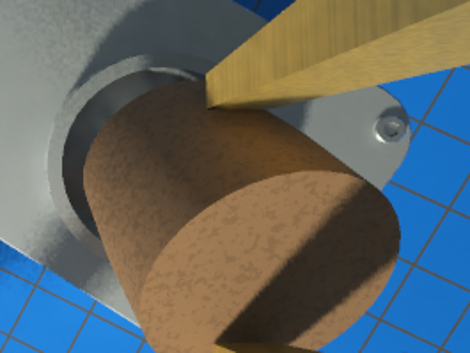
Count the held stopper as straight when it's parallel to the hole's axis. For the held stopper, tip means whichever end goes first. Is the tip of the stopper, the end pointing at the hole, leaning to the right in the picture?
No
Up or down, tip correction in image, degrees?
Down 27°
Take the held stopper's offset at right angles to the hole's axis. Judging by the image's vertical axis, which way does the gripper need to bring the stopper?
Down
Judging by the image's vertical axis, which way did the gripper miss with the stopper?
Up
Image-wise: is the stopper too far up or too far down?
Too far up
